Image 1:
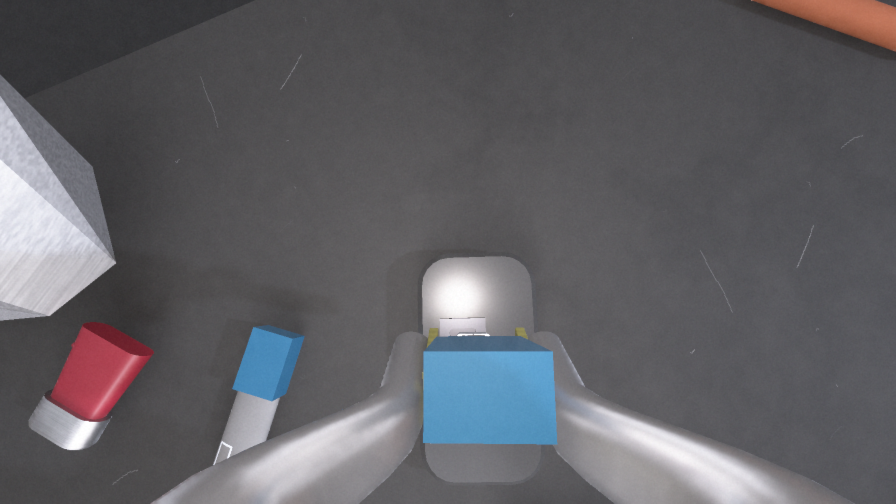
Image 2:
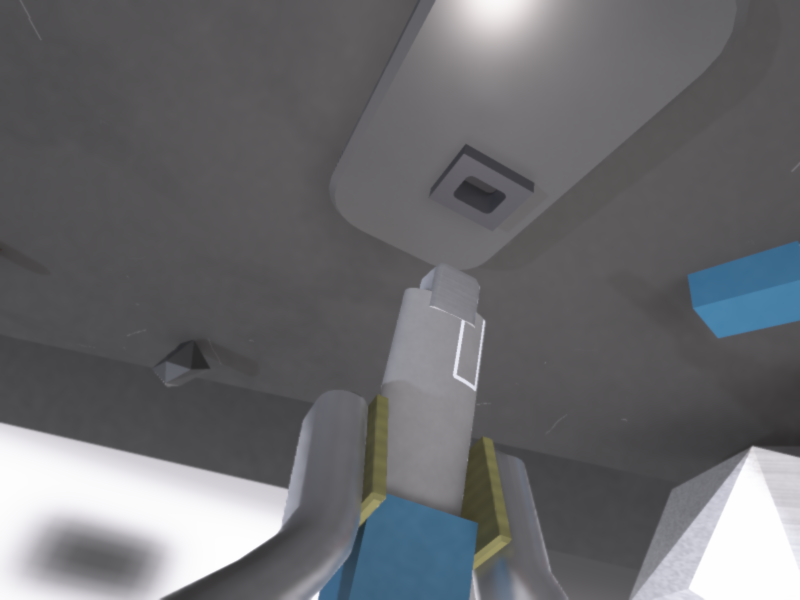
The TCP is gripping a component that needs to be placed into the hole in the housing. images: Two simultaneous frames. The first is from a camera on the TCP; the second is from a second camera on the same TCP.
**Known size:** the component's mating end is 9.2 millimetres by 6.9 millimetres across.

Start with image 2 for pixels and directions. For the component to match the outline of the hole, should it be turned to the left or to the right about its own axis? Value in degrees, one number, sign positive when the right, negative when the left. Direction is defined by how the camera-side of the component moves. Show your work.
Across its tip, its midline runs from (432, 269) to (469, 287)
Matched to the hole, that would run from (432, 269) to (470, 287)
So it's rolled about 1° to the right
Answer: -1
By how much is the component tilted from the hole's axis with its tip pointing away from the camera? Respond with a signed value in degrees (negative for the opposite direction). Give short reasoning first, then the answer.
If it were straight, the component would be seen about 53° from end-on
It's seen about 54° from end-on
Its tail end leans 54 - 53 = 1° further from the camera, so its tip points nearer to the camera
Answer: -1
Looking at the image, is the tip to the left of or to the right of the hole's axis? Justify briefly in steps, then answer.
Tip at (451, 278), hole at (479, 195)
Gap along the axis ≈ 22.5 mm
Pushed straight in, it lands at (466, 192)
Its miss has a component of 12.8 px to the left
Scale that way ≈ 4.9 px/mm
Offset = 12.8 / 4.9 = 2.6 mm
Answer: left
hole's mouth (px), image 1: (463, 338)
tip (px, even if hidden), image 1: (472, 343)
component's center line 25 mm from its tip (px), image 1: (475, 354)
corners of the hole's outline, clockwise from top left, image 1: (449, 328), (476, 327), (476, 348), (450, 348)
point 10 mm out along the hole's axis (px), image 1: (463, 341)
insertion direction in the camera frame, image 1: [0.03, 0.13, 0.99]
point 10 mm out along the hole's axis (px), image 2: (473, 231)
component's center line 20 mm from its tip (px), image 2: (432, 379)
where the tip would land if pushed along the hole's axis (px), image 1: (469, 335)
